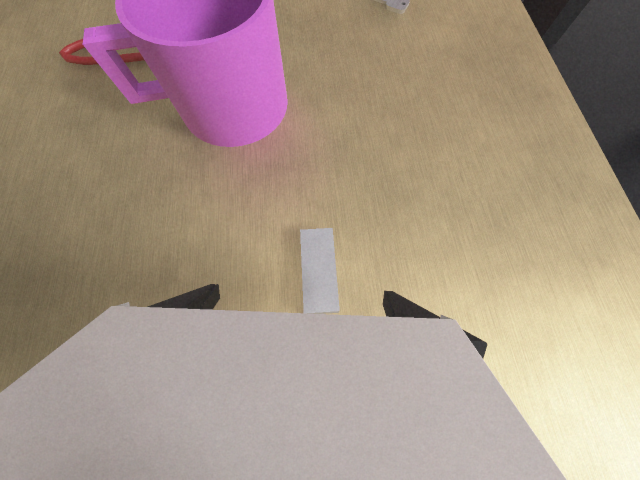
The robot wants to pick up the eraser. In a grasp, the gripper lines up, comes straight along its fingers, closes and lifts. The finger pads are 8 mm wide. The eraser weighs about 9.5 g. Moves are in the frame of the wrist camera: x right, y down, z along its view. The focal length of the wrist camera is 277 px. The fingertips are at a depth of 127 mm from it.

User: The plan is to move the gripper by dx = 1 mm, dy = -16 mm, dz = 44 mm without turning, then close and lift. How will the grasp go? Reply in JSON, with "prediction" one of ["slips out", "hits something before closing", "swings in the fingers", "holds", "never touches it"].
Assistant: {"prediction": "holds"}
